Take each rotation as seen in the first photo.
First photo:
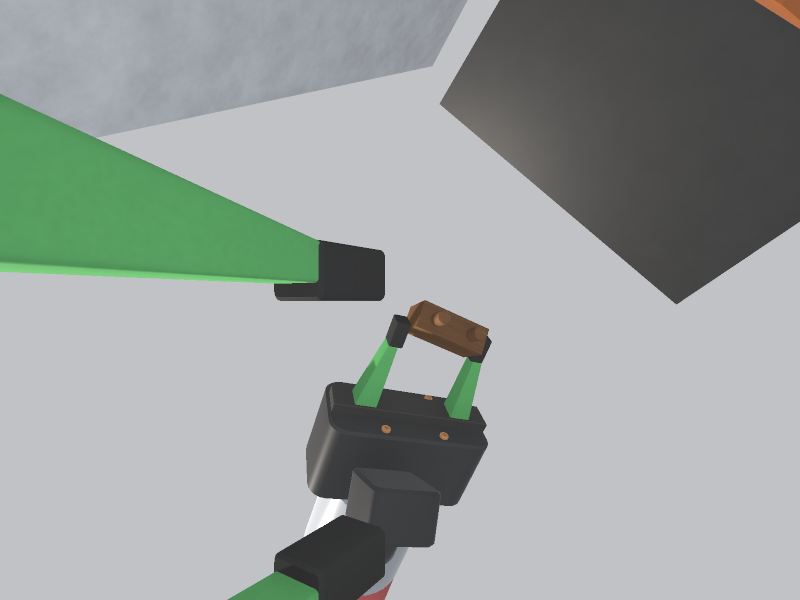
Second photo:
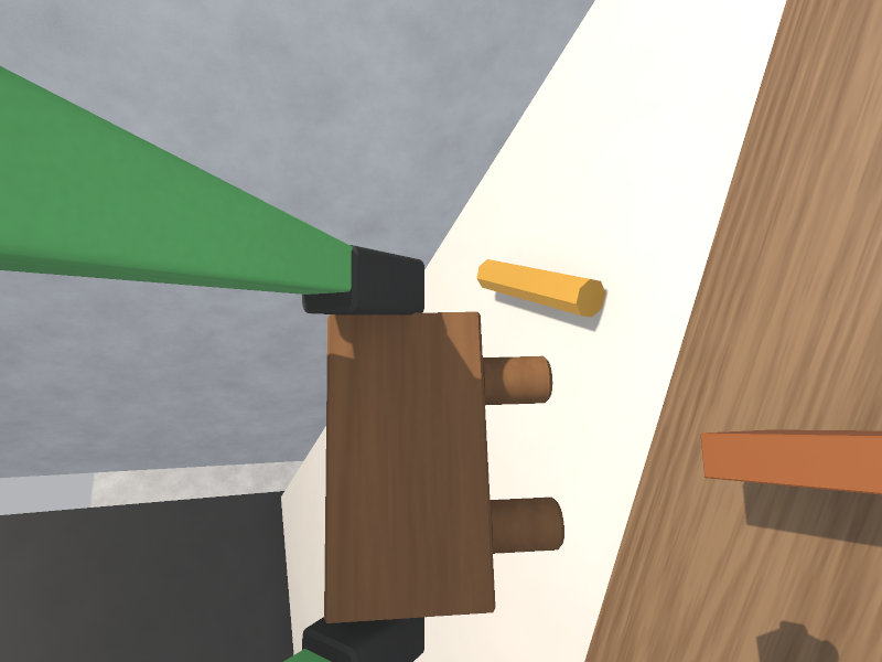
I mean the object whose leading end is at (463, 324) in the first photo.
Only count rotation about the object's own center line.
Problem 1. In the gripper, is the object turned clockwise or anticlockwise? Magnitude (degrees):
Clockwise, 12 degrees

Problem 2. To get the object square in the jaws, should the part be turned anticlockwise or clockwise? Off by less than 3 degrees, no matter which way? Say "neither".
Anticlockwise
